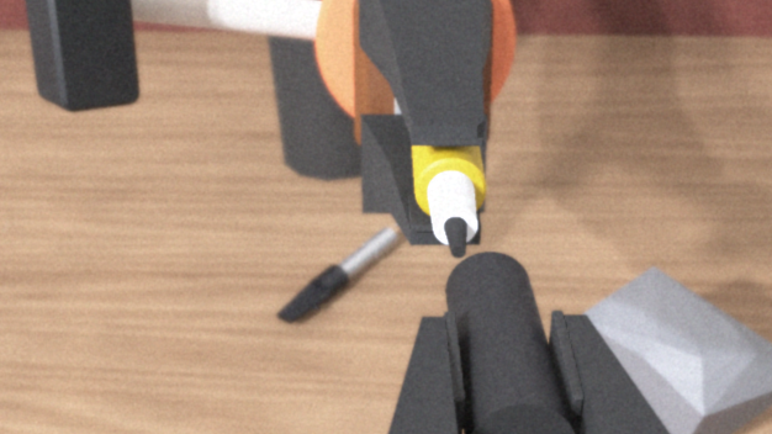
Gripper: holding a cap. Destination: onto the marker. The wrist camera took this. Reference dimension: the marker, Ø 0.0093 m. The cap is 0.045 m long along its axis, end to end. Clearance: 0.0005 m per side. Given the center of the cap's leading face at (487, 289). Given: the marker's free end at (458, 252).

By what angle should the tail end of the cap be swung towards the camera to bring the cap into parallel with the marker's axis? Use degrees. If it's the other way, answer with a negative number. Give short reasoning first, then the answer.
If it were straight, the cap would be seen about 35° from end-on
It's seen about 28° from end-on
Its tail end leans 35 - 28 = 7° closer to the camera, so its leading end points farther from the camera
So: -7
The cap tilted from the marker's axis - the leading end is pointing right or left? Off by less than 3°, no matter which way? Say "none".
none
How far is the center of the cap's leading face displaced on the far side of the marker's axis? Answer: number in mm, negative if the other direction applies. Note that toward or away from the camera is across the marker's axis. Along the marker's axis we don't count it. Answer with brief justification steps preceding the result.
Leading end at (487, 289), marker at (458, 252)
Gap along the axis ≈ 19.1 mm
Pushed straight on, it lands at (478, 230)
Its miss has a component of 19.1 px closer to the camera
Scale that way ≈ 4.66 px/mm
Offset = 19.1 / 4.66 = 4.1 mm
So: -4.1
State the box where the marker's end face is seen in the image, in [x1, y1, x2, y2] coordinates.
[451, 245, 466, 258]
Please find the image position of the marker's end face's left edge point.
(451, 253)
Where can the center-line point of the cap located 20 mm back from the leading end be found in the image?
(501, 351)
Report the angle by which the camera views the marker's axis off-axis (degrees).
32
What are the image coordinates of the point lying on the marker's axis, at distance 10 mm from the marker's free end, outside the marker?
(462, 282)
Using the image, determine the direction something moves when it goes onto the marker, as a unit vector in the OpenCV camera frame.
[-0.06, -0.57, 0.82]
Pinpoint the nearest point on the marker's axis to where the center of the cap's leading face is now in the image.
(466, 312)
